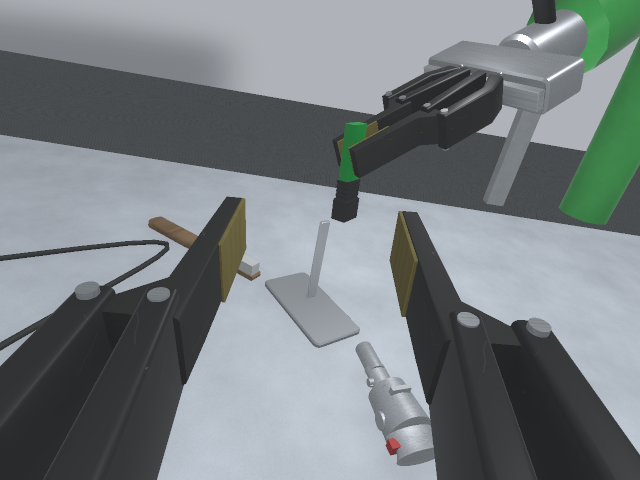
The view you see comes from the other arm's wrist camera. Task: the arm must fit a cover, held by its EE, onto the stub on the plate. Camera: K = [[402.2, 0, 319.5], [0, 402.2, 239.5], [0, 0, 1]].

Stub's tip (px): (325, 221)
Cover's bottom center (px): (343, 217)
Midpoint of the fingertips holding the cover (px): (345, 158)
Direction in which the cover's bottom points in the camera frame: [-0.10, 0.91, 0.41]
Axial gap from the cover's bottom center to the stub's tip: 0.56 cm
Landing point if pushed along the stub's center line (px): (342, 225)
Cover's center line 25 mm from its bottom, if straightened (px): (351, 184)
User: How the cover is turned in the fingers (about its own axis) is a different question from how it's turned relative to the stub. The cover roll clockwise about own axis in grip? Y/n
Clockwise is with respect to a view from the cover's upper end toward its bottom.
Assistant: No
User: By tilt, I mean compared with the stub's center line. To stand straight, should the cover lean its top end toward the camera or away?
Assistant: toward
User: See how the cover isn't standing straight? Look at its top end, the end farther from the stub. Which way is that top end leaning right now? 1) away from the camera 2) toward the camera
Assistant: 1
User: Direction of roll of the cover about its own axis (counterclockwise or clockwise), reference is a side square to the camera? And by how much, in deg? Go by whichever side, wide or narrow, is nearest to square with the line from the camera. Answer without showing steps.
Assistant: 31° clockwise
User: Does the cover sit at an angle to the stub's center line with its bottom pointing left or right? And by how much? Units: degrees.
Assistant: 4° right
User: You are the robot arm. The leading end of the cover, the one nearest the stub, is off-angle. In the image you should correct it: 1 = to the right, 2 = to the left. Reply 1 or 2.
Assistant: 2
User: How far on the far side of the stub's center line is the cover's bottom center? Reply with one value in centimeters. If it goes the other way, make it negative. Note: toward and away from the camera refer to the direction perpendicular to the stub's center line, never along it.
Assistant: -0.07
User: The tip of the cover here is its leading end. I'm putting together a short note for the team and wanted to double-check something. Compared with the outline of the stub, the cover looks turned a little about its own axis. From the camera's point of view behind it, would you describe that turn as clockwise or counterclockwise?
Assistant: Counterclockwise
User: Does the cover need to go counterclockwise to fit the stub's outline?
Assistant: No
